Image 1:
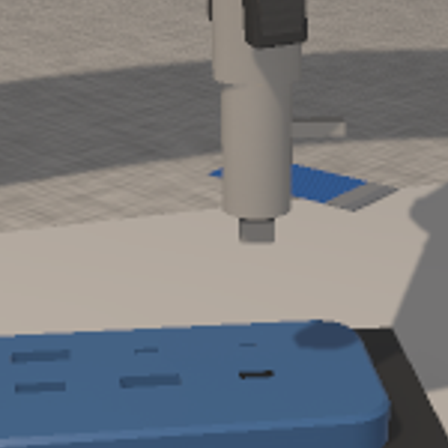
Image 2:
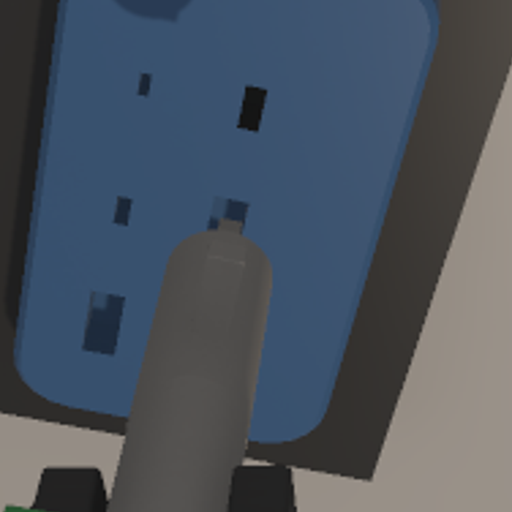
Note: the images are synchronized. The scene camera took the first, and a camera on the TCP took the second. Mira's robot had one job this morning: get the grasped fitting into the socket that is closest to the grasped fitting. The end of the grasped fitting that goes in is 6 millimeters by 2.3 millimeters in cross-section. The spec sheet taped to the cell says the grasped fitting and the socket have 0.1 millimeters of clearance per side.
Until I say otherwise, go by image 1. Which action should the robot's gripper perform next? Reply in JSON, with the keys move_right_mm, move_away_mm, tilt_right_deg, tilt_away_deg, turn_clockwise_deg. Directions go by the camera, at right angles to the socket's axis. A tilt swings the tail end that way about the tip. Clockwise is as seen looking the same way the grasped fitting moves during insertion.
{"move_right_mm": 0.1, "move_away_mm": 0.0, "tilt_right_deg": 0, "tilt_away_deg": 0, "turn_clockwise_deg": 0}

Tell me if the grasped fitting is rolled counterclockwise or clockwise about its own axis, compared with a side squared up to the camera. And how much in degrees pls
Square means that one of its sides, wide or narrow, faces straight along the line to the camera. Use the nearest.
Unclear from this view: somewhere between 14° clockwise and 27° counterclockwise. I'd look again from closer, or from another side.
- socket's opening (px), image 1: (256, 374)
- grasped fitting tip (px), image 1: (256, 241)
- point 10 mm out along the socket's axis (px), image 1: (256, 325)
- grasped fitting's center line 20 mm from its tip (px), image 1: (257, 131)
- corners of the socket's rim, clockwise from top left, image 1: (238, 372), (272, 370), (274, 376), (240, 378)
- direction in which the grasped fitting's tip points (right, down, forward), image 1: [-0.05, 0.92, 0.38]
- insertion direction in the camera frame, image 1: [-0.05, 0.92, 0.39]
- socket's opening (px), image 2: (252, 108)
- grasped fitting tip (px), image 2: (226, 240)
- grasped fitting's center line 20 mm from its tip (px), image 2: (201, 366)
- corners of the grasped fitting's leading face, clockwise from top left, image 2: (220, 216), (242, 221), (232, 264), (210, 260)
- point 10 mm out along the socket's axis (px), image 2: (243, 155)
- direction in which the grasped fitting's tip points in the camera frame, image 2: [0.00, -0.60, 0.80]
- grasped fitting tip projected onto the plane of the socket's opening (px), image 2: (252, 109)
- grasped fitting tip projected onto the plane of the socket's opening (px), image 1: (256, 374)
